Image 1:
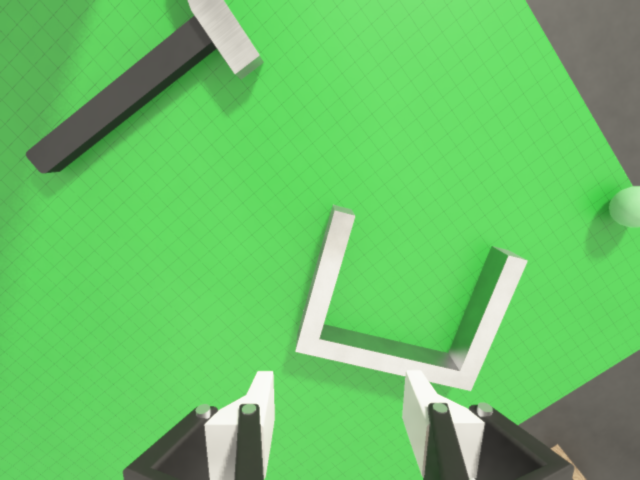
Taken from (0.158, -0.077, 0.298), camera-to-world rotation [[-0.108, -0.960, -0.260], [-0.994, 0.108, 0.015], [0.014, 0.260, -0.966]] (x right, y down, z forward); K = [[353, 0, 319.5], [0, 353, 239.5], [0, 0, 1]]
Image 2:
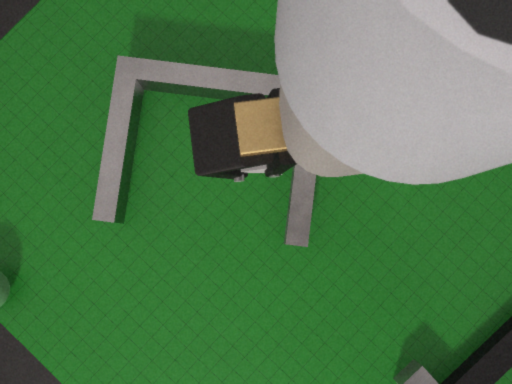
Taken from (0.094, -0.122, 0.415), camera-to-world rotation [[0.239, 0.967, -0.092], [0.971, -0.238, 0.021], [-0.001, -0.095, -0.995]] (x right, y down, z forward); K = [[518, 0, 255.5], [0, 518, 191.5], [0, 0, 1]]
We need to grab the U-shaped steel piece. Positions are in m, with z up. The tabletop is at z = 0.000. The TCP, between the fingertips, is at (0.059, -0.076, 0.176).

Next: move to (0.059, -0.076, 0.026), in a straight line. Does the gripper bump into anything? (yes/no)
no
